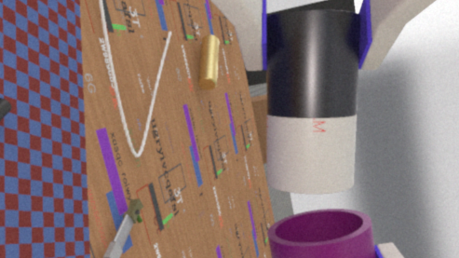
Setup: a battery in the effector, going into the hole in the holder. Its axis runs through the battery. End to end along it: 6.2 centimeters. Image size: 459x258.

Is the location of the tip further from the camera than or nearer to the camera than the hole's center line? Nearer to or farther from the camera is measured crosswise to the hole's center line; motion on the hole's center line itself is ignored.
Further

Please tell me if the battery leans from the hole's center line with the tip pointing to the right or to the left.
Left

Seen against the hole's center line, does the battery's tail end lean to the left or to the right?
Right

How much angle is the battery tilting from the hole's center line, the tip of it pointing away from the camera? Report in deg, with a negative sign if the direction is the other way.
0

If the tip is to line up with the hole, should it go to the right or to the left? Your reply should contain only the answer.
Right

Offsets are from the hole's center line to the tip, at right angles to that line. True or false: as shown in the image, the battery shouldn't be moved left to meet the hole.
True
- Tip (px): (309, 183)
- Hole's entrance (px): (318, 225)
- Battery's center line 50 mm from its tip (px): (312, 48)
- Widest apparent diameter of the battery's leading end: 86 px
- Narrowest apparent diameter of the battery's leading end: 21 px
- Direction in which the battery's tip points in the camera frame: [0.01, 0.97, 0.22]
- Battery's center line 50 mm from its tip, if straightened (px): (290, 50)
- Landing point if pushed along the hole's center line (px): (315, 222)
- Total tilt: 9 degrees
